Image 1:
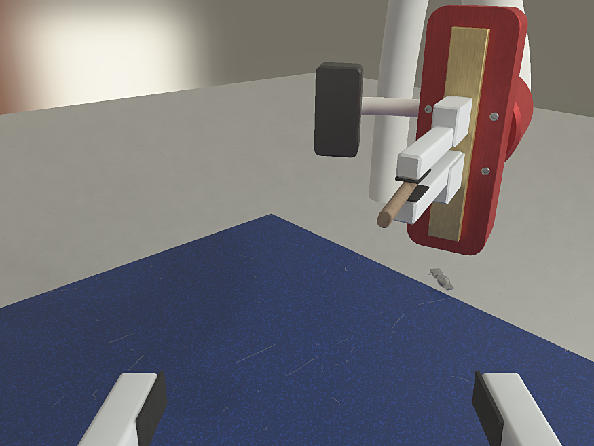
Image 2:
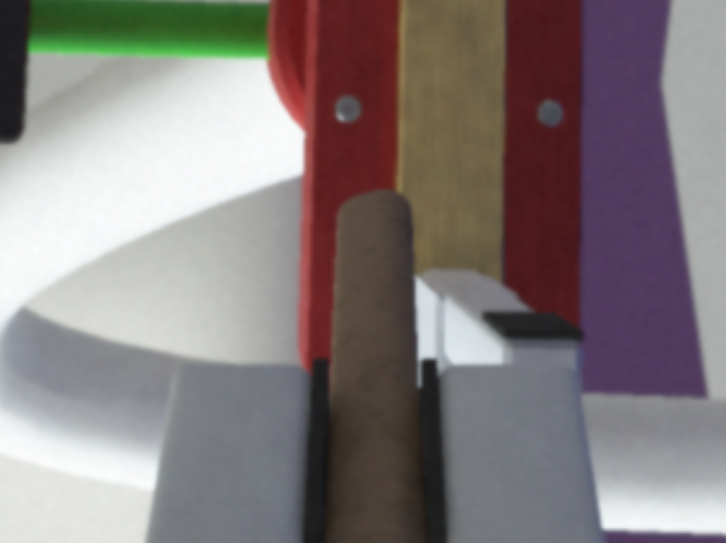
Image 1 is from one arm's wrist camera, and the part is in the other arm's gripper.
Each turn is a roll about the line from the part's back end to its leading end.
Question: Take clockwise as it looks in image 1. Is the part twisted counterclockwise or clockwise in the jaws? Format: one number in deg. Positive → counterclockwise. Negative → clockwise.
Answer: -16
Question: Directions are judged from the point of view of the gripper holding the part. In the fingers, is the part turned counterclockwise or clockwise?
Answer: counterclockwise
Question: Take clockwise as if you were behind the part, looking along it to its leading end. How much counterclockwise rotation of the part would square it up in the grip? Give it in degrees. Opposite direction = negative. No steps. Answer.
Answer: -16
